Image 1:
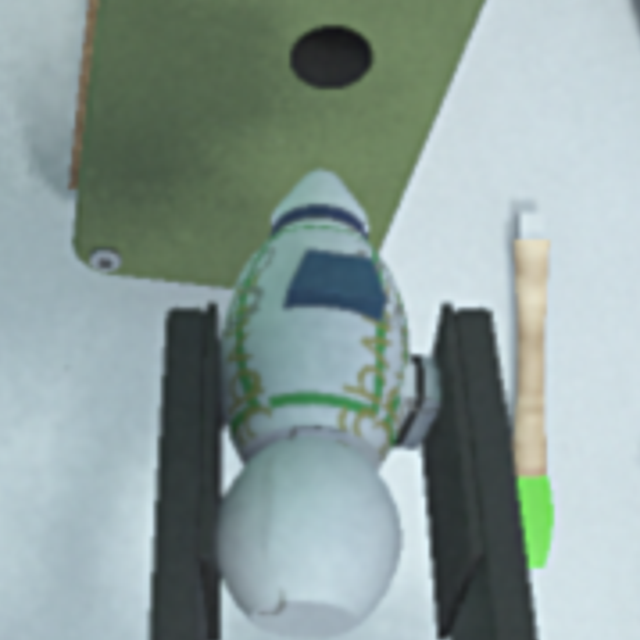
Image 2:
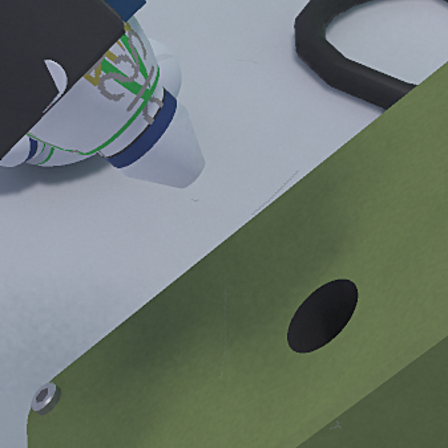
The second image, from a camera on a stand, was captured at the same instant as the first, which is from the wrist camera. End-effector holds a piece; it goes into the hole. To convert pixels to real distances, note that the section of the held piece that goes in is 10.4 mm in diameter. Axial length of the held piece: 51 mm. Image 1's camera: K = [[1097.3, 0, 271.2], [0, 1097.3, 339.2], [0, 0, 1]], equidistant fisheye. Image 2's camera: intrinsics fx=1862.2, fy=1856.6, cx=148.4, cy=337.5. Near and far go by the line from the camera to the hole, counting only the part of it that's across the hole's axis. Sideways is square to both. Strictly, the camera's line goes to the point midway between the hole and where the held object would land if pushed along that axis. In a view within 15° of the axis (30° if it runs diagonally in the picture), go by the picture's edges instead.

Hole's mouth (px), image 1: [331, 58]
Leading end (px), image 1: [320, 183]
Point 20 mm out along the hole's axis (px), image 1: [339, 166]
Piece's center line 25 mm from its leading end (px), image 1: [314, 370]
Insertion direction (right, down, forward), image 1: [-0.01, -0.80, 0.59]
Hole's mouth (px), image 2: [322, 315]
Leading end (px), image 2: [191, 173]
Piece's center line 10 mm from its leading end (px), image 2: [130, 119]
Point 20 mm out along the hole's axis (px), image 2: [212, 216]
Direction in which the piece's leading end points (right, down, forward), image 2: [0.70, 0.58, 0.42]
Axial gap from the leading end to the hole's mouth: 24.7 mm
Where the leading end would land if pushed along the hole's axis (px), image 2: [326, 296]
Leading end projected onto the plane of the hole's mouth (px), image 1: [313, 47]
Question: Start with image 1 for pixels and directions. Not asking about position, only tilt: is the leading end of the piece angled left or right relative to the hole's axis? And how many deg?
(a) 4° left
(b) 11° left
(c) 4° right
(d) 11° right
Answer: c
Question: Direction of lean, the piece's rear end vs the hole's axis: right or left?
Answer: Left
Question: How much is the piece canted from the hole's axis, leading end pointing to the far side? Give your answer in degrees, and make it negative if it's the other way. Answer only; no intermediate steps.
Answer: -1
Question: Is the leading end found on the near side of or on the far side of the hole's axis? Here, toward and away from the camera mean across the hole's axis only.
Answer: Near side
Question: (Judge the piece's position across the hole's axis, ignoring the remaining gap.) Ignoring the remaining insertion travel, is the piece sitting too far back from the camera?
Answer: No.
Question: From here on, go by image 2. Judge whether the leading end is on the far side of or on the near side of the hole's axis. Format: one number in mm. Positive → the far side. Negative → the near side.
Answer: 2.1
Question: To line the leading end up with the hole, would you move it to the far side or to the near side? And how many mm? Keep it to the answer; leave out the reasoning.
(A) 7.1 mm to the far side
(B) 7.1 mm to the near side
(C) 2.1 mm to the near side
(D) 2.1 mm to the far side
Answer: C
